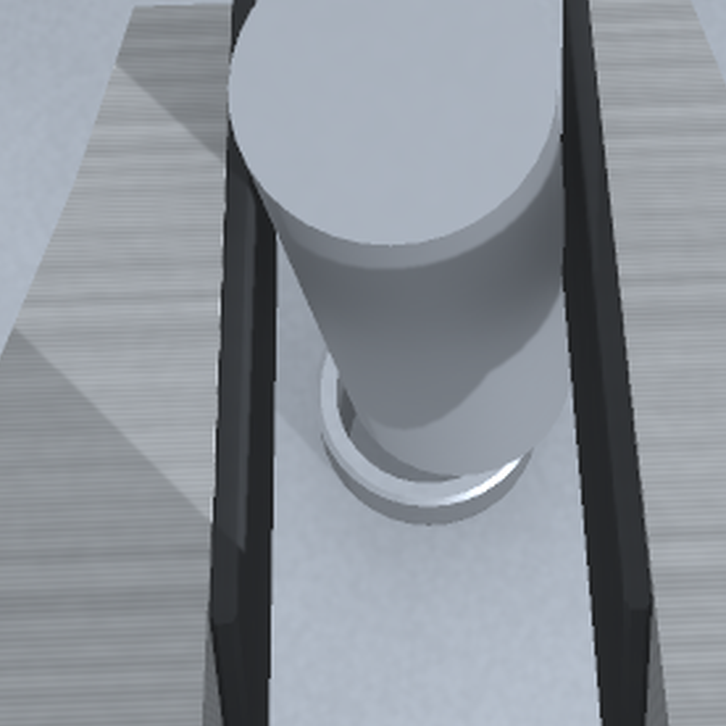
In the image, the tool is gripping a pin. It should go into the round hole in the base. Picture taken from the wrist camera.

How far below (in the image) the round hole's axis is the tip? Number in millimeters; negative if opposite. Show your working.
Tip at [458, 361], round hole at [428, 390]
Gap along the axis ≈ 37.7 mm
Pushed straight in, it lands at [457, 475]
Its miss has a component of 84.2 px toward the bottom of the picture
Scale that way ≈ 15.73 px/mm
Offset = 84.2 / 15.73 = 5.4 mm
=> 5.4
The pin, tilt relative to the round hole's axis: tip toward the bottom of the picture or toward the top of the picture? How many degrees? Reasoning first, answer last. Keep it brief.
Tip at [458, 361]
30 mm back along its center line: [420, 200]
If it were straight, that would be at [460, 218]
The difference has a component of 17.9 px toward the top of the picture
At about 24.48 px/mm, that's 17.9 / 24.48 = 0.7 mm
Its top leans asin(0.7 / 30) = 1° that way, so its tip points toward the bottom of the picture
=> down, 1°
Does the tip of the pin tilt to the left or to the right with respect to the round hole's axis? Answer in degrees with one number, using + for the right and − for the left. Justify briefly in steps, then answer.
Tip at [458, 361]
30 mm back along its center line: [420, 200]
If it were straight, that would be at [460, 218]
The difference has a component of 40.4 px to the left
At about 25.17 px/mm, that's 40.4 / 25.17 = 1.6 mm
Its top leans asin(1.6 / 30) = 3° that way, so its tip points to the right
=> 3
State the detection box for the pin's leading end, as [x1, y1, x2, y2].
[345, 251, 573, 475]
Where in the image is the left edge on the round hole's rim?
[336, 391]
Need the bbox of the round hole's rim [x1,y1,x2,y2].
[336, 300, 519, 482]
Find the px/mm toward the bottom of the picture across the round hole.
15.6
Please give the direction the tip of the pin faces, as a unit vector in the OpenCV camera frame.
[0.06, 0.33, 0.94]
